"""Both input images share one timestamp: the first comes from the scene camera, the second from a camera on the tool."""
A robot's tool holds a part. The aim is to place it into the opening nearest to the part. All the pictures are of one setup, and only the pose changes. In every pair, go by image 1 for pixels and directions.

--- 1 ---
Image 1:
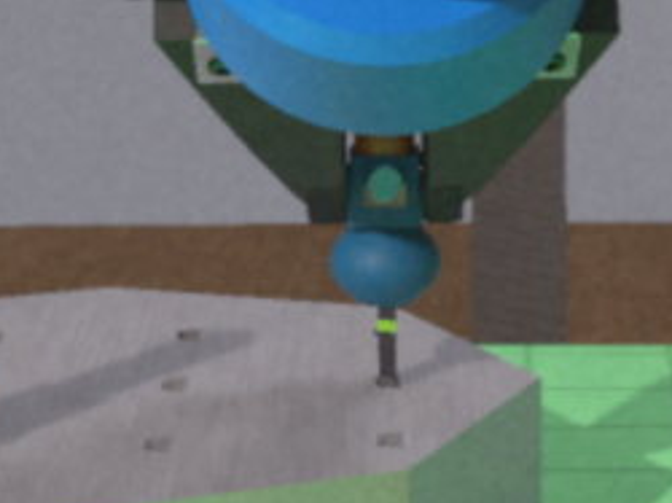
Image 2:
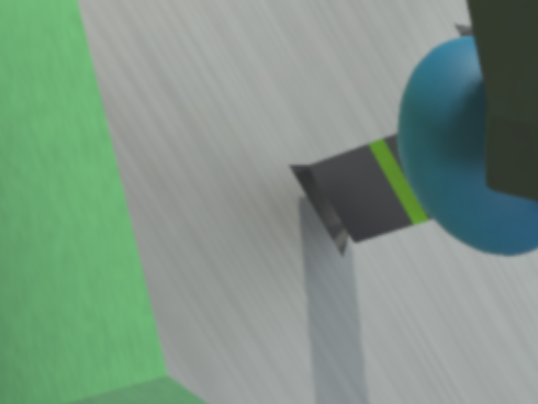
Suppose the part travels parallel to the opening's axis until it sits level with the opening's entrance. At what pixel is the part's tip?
(387, 381)
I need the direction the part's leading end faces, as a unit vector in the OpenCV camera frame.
[0.01, 1.00, 0.08]
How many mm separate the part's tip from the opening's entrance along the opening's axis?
1.8 mm

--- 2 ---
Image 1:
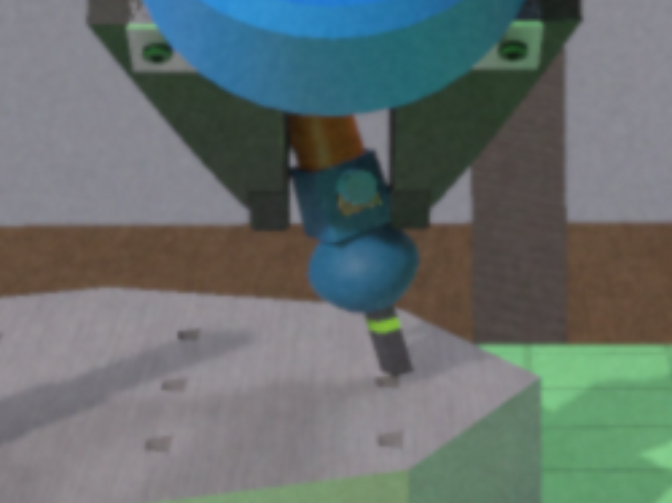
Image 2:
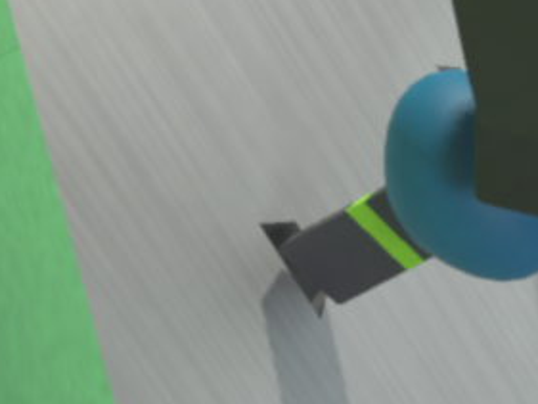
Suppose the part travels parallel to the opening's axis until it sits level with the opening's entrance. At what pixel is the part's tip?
(395, 380)
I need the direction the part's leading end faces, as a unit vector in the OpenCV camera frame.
[0.28, 0.95, 0.12]
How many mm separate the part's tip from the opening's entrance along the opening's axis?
1.9 mm

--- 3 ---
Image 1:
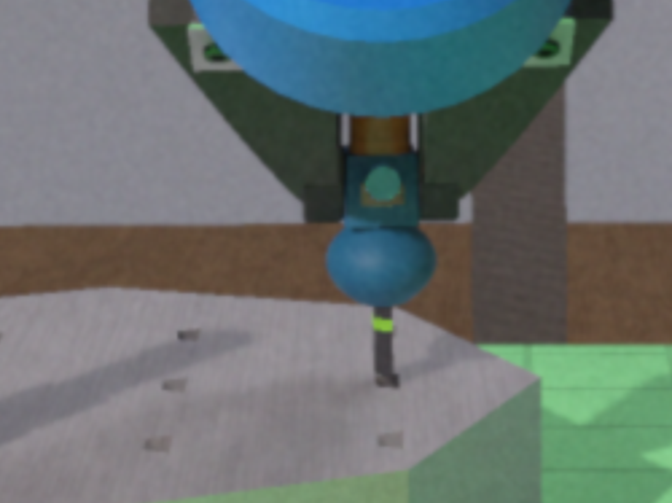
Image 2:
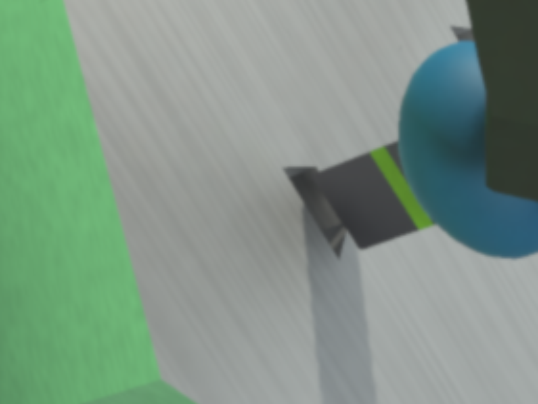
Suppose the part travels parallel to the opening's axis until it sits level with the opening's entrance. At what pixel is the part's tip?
(383, 380)
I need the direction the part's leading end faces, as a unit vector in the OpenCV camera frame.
[0.01, 1.00, 0.08]
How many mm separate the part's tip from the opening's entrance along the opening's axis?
1.7 mm

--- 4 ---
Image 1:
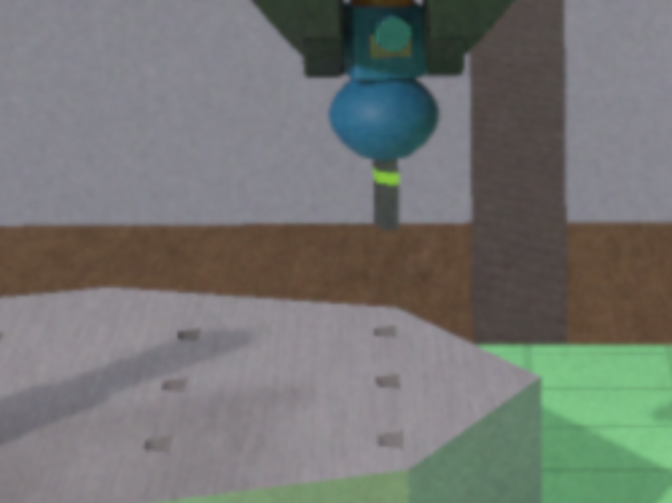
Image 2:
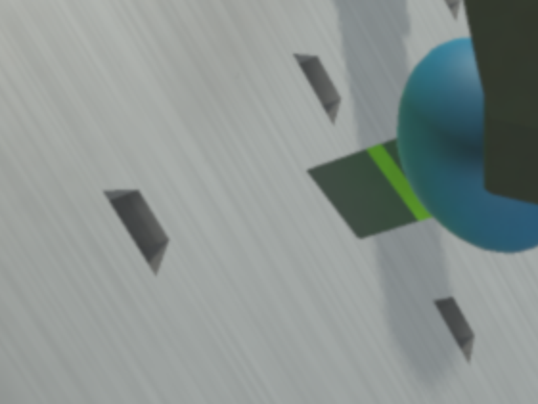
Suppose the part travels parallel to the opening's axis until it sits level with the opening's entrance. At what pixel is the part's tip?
(387, 375)
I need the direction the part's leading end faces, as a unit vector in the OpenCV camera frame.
[0.01, 1.00, 0.08]
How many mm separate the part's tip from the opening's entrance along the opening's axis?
29.5 mm

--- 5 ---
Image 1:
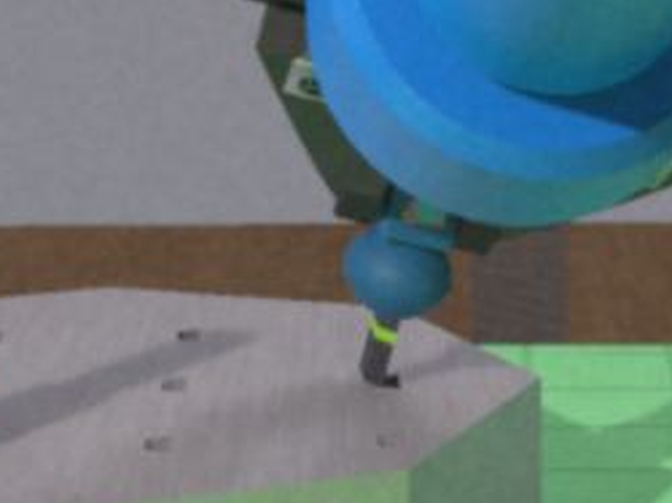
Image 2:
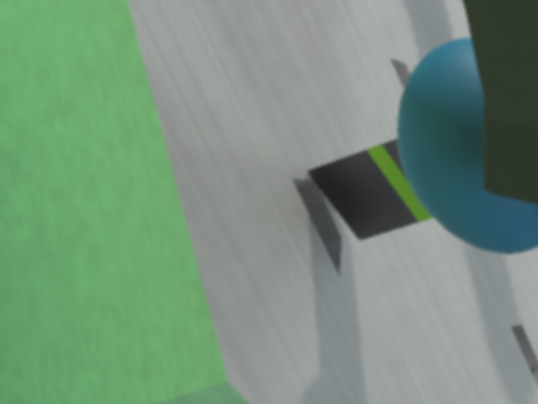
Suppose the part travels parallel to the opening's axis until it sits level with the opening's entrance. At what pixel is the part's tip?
(369, 382)
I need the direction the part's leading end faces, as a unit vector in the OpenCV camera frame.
[-0.26, 0.95, 0.16]
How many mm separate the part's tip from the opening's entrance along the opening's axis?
1.2 mm
